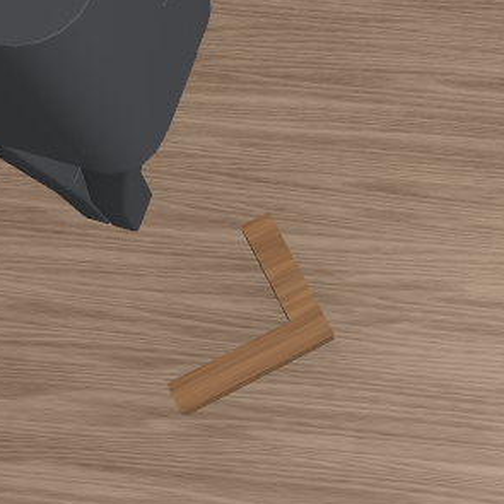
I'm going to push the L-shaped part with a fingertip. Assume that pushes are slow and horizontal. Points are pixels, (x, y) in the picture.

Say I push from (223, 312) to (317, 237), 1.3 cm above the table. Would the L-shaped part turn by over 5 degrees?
Yes
